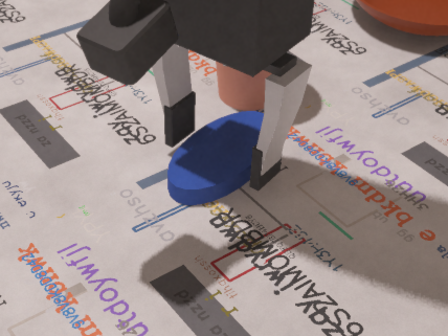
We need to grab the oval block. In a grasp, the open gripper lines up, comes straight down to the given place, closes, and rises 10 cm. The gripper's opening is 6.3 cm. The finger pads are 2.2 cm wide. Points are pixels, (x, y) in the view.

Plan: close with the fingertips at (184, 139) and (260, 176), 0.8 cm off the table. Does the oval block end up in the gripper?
Yes.
